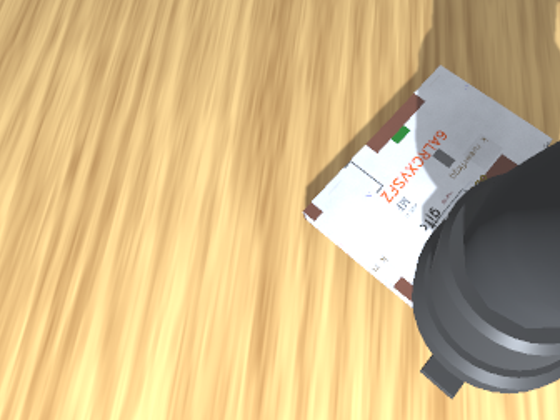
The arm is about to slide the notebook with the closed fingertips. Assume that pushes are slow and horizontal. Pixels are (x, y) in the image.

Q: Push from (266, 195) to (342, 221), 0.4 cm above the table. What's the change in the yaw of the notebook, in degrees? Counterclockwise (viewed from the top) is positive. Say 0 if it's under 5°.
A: 15
